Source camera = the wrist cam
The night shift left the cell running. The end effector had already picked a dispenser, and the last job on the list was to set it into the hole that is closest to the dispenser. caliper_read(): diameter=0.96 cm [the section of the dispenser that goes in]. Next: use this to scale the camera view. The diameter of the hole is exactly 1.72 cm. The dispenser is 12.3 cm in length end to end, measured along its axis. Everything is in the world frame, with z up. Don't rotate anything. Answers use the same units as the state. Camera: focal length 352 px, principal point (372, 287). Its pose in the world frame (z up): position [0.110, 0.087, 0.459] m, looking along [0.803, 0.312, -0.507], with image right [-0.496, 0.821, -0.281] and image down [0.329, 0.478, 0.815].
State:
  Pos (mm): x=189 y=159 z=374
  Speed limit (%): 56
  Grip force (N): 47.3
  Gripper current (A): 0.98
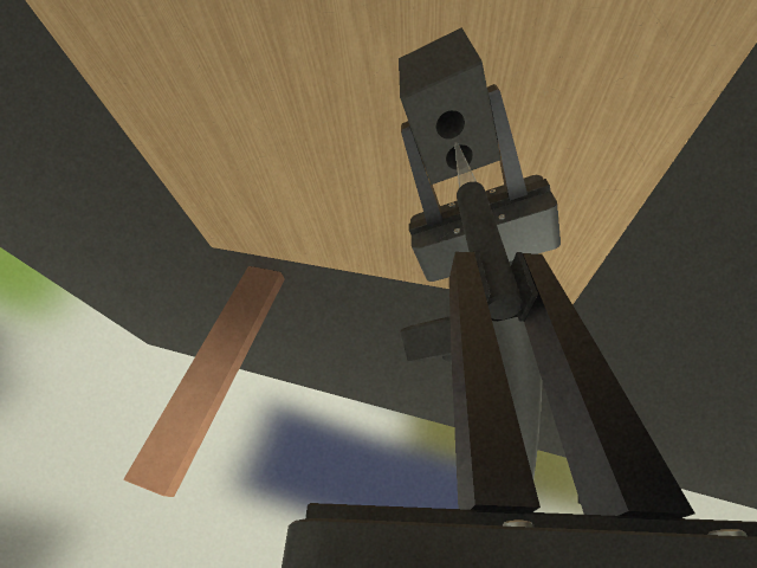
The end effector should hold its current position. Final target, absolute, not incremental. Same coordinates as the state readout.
x=189 y=159 z=374
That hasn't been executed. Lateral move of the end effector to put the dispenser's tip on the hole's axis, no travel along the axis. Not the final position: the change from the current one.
x=-1 y=-2 z=0
